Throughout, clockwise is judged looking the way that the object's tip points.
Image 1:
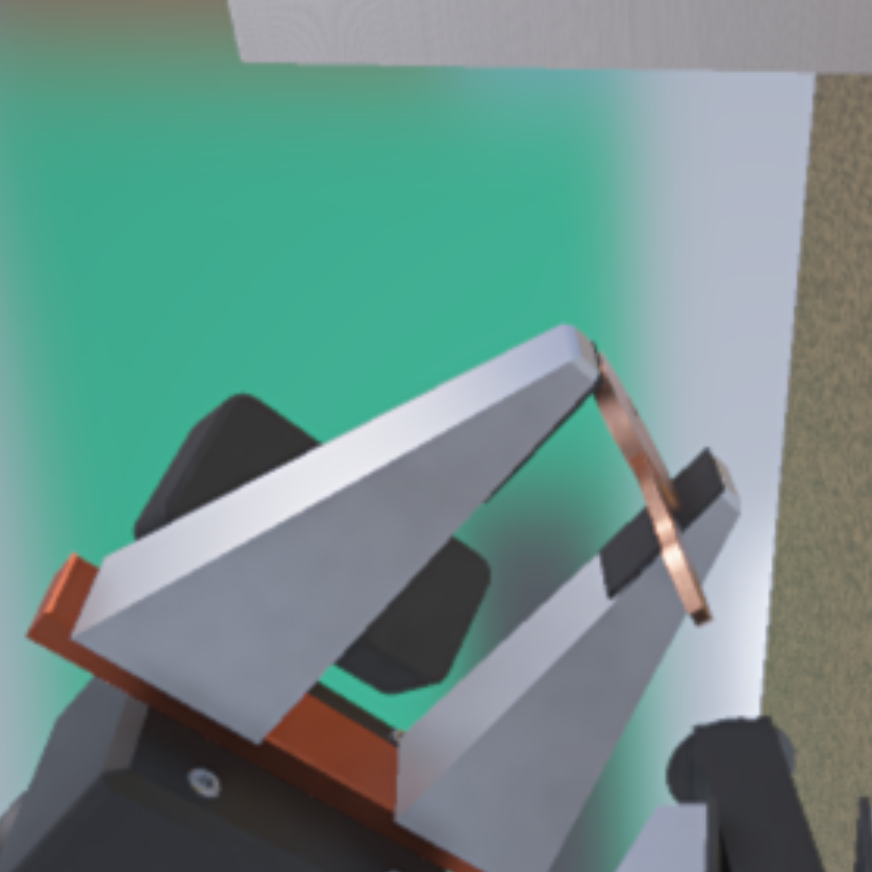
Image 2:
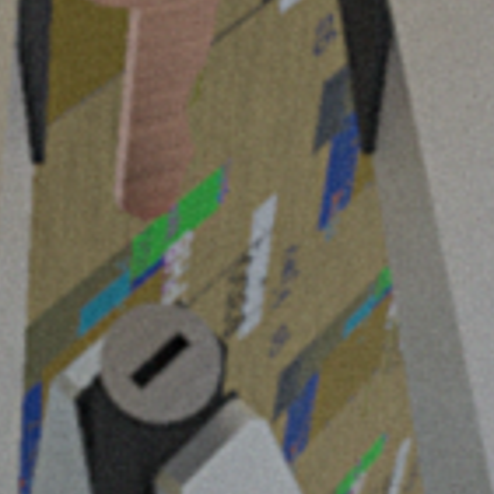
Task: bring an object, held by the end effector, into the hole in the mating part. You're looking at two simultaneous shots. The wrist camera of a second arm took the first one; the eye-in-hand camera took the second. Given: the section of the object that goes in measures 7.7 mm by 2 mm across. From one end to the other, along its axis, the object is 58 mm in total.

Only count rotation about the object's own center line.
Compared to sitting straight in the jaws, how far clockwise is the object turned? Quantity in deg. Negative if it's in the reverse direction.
-18
